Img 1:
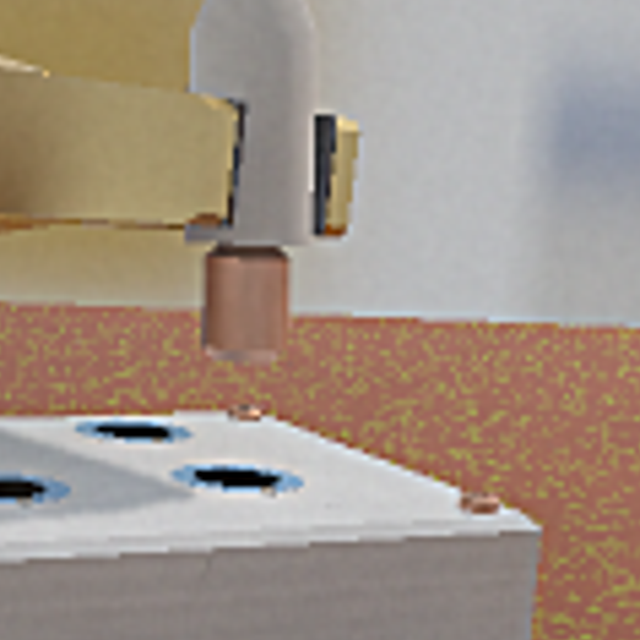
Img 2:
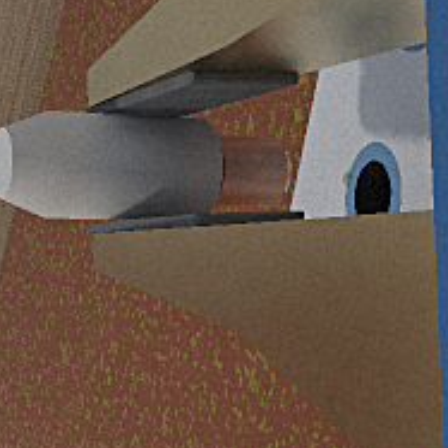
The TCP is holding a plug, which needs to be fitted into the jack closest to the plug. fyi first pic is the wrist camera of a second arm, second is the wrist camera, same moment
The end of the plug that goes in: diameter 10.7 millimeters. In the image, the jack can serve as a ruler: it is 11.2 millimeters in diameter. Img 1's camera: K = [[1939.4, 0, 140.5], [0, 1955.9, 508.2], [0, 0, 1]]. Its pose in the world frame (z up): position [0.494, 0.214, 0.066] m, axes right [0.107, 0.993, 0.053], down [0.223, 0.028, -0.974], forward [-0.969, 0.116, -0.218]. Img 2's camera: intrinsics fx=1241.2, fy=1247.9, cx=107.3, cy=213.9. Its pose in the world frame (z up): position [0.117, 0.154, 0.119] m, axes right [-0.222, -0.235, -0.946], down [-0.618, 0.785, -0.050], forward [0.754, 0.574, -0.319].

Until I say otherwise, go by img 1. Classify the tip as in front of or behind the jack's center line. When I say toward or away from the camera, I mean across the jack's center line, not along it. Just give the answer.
In front
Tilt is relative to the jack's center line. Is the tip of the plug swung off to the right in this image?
Yes.
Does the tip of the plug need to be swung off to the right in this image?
No.
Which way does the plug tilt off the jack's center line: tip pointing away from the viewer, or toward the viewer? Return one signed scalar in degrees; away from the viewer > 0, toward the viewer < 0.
-4
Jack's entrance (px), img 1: [236, 478]
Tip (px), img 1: [243, 360]
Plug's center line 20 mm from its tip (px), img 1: [249, 194]
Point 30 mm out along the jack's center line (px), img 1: [252, 237]
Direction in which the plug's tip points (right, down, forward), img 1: [-0.02, 0.99, 0.14]
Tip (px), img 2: [278, 172]
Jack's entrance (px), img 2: [372, 195]
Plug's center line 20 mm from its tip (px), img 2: [163, 168]
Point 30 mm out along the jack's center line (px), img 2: [197, 184]
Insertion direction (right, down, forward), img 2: [0.95, 0.05, 0.32]
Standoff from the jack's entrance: 15.3 mm
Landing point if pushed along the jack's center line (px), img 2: [365, 178]
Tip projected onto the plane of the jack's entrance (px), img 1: [235, 484]
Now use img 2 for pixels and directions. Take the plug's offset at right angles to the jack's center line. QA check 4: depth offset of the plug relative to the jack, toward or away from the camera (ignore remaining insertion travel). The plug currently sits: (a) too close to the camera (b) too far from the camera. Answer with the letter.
b
